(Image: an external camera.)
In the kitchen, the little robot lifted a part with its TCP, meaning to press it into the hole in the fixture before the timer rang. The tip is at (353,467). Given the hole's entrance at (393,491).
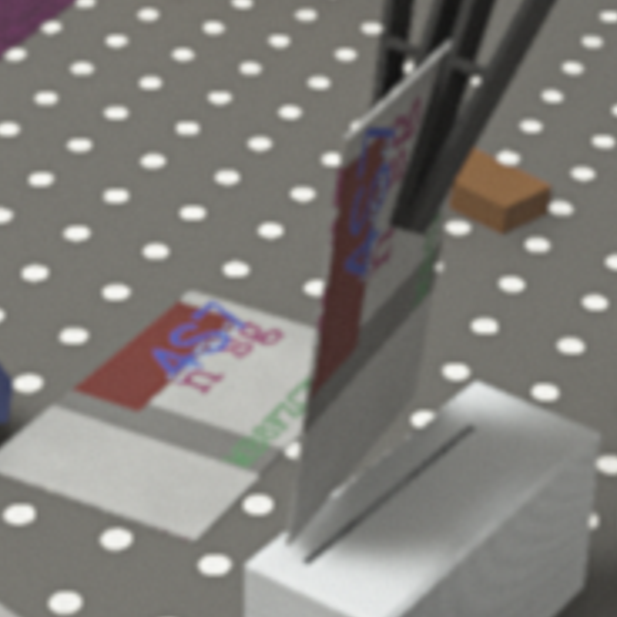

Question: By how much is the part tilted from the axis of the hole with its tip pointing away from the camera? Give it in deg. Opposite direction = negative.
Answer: 3
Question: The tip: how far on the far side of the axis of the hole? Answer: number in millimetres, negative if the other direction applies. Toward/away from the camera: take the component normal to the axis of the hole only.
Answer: 5
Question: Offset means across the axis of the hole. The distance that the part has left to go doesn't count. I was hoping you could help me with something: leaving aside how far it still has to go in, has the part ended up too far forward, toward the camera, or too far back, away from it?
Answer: back
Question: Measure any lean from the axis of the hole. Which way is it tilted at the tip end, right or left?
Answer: left
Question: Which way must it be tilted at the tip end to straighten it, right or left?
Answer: right
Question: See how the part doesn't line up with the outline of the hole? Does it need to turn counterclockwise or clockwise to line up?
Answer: clockwise
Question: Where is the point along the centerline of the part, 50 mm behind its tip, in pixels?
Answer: (388,250)
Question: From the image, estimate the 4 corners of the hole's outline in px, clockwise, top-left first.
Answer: (302,560), (467,425), (475,428), (310,564)
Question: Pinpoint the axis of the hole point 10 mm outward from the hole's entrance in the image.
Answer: (395,448)
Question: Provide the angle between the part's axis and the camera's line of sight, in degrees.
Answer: 51°
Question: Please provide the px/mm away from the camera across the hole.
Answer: 3.2
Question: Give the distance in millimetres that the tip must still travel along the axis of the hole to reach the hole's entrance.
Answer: 2 mm
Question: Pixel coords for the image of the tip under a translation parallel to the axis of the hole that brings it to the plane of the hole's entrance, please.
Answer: (353,474)
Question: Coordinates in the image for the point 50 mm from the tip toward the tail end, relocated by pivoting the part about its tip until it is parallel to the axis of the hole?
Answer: (362,239)
